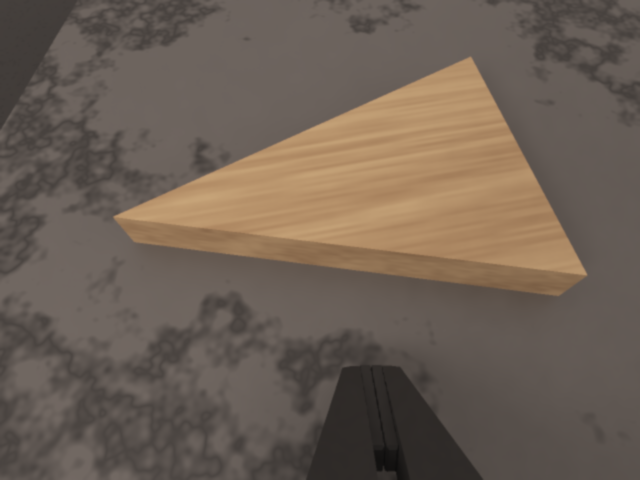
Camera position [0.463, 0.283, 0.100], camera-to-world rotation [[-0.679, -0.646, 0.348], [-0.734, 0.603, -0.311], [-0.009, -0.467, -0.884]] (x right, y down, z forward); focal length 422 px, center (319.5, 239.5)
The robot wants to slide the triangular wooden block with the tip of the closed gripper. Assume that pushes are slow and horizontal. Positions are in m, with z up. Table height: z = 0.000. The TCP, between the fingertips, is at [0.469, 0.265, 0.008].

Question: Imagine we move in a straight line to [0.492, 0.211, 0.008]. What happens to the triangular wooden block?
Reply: It slides, and turns counterclockwise by about 30° (seen from above).
